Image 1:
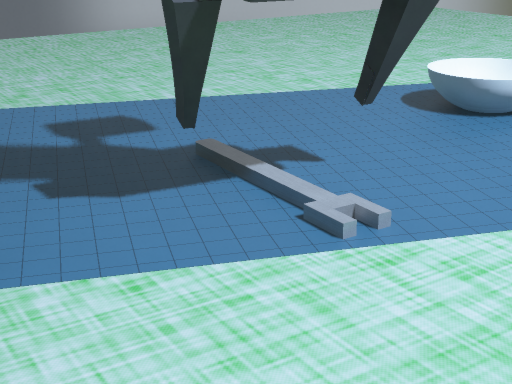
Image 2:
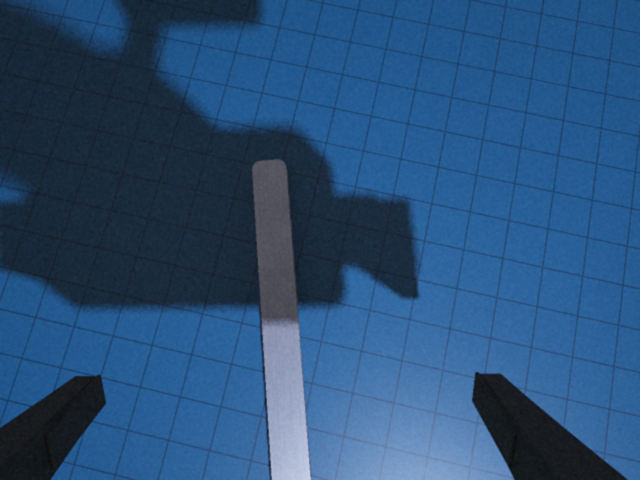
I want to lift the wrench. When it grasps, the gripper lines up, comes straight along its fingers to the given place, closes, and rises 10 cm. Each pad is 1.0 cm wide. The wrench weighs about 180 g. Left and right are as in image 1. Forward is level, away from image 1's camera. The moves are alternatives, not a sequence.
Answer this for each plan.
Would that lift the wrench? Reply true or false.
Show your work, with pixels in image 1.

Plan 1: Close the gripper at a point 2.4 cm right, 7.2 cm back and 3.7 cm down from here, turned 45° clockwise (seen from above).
Open fingertips: (227, 206) and (442, 229)
Their height above the table: 0.7 cm
Way in: clear.
The fingers overlap it by 0.4 cm from their tips.
They meet a corner or a slope.
That's too steep for friction to hold.
Answer: false

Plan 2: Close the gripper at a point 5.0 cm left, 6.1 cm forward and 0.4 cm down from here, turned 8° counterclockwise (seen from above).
Open fingertips: (123, 106) and (267, 84)
Their height above the table: 4.0 cm
Way in: clear.
Between the pads: nothing. They close 7.1 cm to the side of it.
Answer: false

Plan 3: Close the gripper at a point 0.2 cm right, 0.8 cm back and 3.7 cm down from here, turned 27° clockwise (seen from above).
Open fingertips: (187, 177) and (375, 176)
Their height above the table: 0.7 cm
Way in: clear.
The fingers overlap it by 0.4 cm from their tips.
They meet a corner or a slope.
That's too steep for friction to hold.
Answer: false

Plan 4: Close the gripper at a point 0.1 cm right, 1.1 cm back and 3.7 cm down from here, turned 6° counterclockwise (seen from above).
Open fingertips: (198, 198) and (352, 163)
Their height above the table: 0.7 cm
Way in: clear.
The fingers overlap it by 0.4 cm from their tips.
Width at the pads: 1.3 cm
Once gripped, the pads press on it head-on.
Weight: about 180 g
Center of mass: (280, 182)
The pads can hold that.
Answer: true

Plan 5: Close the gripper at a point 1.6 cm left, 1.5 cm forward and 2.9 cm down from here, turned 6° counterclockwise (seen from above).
Open fingertips: (171, 168) and (321, 138)
Their height above the table: 1.5 cm
Way in: clear.
Between the pads: nothing. They close 0.5 cm short of it.
Answer: false
